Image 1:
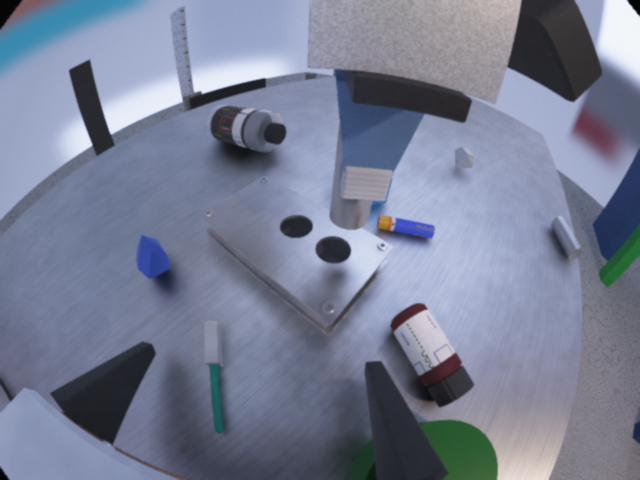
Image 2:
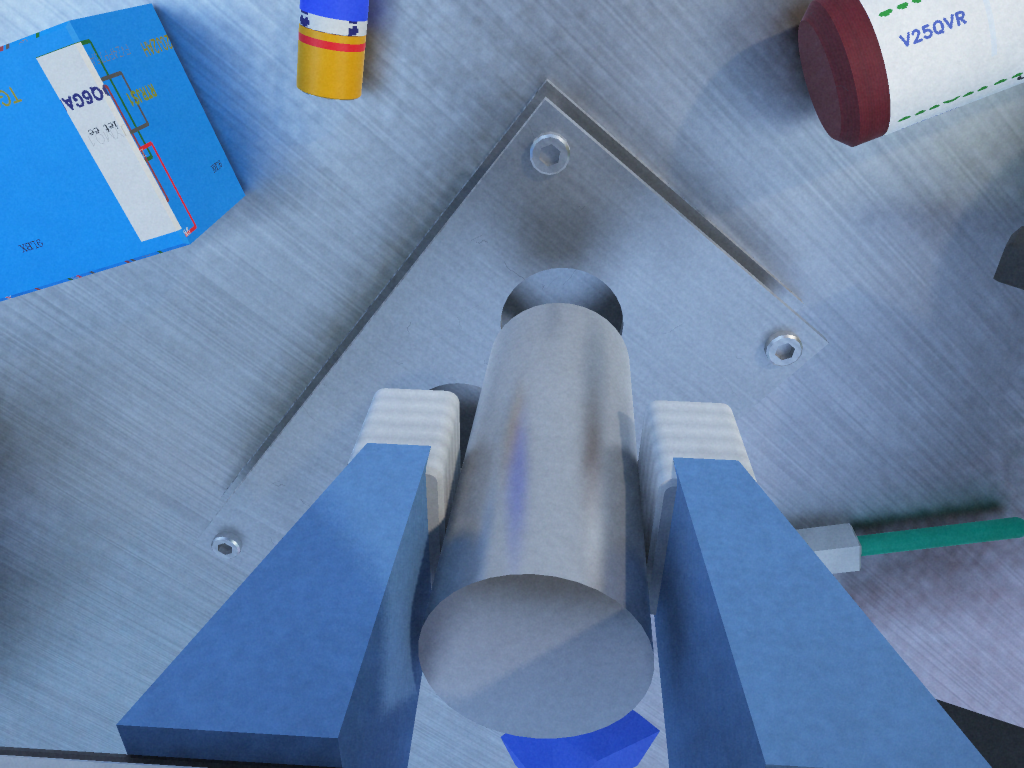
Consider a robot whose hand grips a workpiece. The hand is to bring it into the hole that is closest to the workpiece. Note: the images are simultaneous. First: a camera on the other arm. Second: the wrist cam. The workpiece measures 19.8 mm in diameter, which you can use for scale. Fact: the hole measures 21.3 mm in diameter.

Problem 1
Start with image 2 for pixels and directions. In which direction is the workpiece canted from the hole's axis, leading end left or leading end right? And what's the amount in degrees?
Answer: Right, 2°
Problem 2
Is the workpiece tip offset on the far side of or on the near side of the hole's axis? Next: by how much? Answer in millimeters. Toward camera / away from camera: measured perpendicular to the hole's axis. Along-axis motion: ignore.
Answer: Near side, 5.9 mm
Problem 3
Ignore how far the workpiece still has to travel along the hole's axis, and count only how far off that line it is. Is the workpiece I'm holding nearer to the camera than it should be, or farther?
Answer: It's nearer than it should be.
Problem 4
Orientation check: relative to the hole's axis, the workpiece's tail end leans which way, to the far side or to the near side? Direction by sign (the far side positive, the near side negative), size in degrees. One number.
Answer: -1
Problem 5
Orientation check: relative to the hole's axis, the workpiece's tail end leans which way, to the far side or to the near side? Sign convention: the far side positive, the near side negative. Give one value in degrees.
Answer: -1
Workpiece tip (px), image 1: (348,216)
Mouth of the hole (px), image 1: (333,249)
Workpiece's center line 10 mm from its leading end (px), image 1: (351,201)
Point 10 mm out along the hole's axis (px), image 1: (334,237)
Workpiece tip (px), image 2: (559,367)
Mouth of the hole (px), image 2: (561,325)
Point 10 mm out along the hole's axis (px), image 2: (561,352)
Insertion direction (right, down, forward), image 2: [0.05, -0.51, 0.86]
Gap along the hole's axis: 25.0 mm
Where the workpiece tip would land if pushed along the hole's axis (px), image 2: (559,293)
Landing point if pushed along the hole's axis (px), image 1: (343,248)
